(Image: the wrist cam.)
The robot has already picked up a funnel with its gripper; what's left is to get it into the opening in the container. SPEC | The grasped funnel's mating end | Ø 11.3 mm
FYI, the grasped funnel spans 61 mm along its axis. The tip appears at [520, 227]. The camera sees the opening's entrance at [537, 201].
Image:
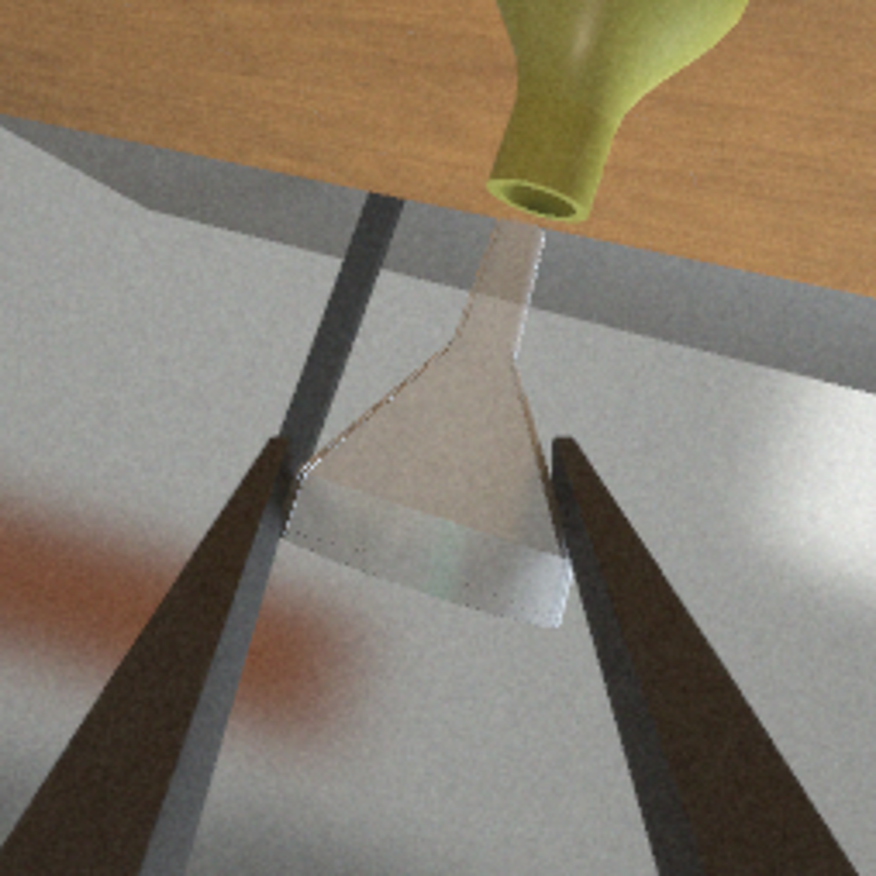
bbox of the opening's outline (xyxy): [499, 184, 575, 216]
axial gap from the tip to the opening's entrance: 8 mm
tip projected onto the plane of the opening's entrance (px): [534, 187]
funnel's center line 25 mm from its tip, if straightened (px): [476, 361]

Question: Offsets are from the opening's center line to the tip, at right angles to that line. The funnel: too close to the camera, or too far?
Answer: Too close

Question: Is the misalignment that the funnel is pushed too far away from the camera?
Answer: No
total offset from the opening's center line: 8 mm
